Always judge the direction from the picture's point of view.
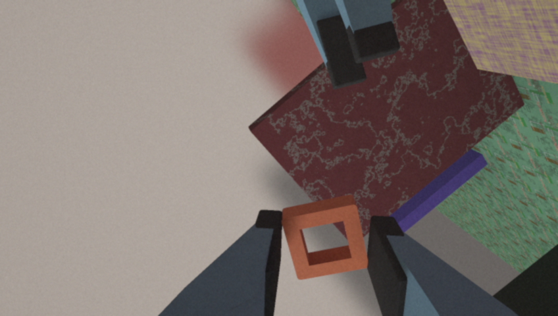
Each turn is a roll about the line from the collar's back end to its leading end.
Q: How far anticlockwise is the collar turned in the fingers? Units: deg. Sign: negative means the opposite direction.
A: 15.5
